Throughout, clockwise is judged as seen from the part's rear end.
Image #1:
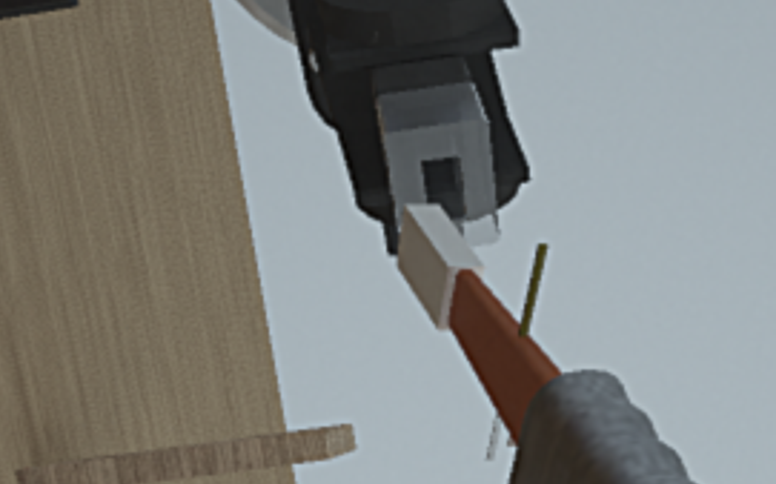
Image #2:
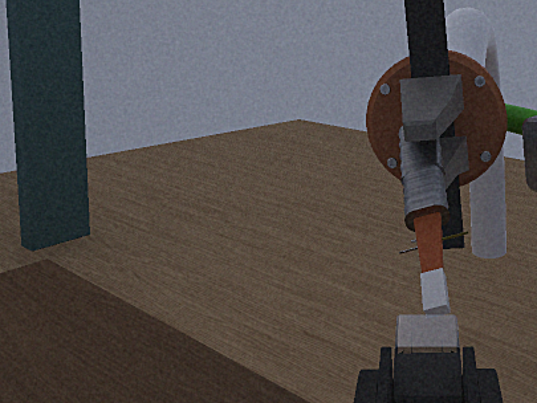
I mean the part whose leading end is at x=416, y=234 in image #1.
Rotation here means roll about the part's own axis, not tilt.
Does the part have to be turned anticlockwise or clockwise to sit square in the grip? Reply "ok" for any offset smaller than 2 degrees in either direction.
Anticlockwise
